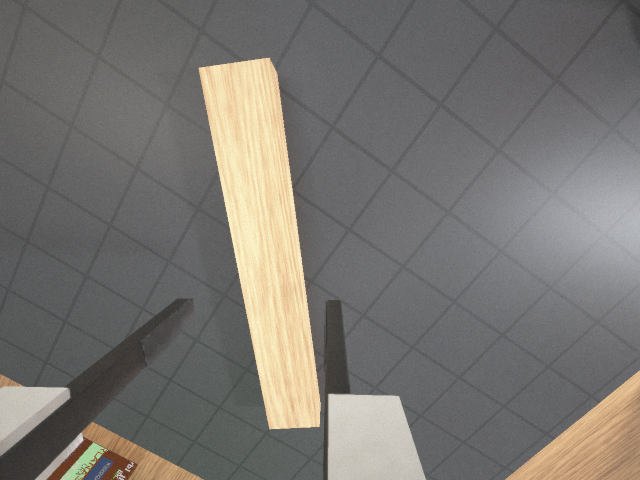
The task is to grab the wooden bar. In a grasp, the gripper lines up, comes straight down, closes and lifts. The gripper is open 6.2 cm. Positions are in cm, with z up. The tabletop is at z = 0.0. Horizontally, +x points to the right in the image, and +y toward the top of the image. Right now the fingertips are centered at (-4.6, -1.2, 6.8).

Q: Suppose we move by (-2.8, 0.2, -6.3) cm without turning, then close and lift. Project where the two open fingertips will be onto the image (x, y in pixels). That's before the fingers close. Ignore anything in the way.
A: (202, 261) and (287, 262)

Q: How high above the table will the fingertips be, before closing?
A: 0.6 cm

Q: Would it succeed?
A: No

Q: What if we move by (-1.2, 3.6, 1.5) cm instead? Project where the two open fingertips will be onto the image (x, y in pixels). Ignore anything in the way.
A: (129, 242) and (291, 242)

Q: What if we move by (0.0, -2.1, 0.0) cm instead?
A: (199, 347) and (324, 349)
